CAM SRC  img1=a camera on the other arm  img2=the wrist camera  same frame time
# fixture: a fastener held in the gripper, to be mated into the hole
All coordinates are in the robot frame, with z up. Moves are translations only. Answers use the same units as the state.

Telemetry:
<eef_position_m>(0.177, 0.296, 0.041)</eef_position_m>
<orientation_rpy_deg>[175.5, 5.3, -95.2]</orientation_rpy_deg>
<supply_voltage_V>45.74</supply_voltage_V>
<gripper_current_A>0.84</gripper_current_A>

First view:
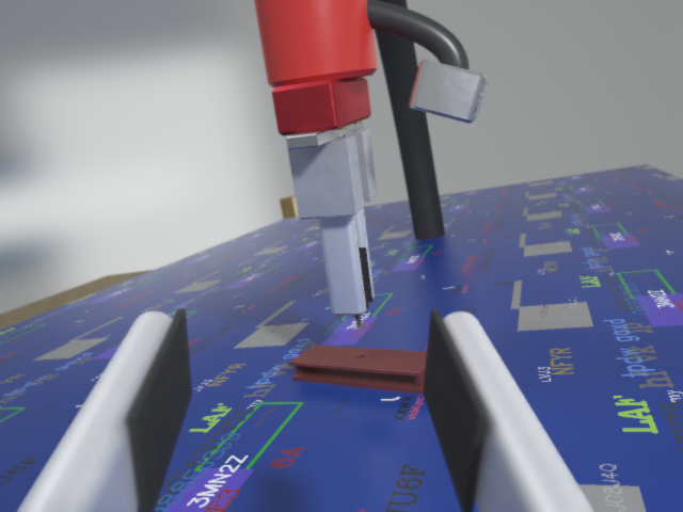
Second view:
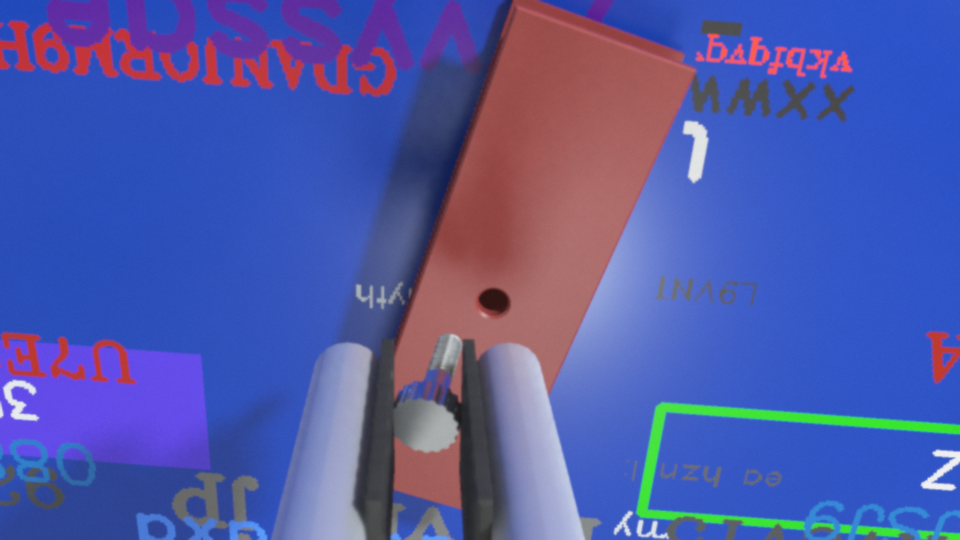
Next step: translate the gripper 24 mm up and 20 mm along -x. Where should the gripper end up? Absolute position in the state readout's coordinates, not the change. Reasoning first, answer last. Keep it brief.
Now at (0.177, 0.296, 0.041)
Move by (-0.020, 0.000, 0.024)
x: 0.177 - 0.020 = 0.157
y: 0.296 + 0.000 = 0.296
z: 0.041 + 0.024 = 0.065
So: (0.157, 0.296, 0.065)
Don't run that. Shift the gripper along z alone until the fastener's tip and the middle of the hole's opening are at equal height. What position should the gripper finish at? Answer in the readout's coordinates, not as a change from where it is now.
(0.177, 0.296, 0.025)
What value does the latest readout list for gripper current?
0.84 A
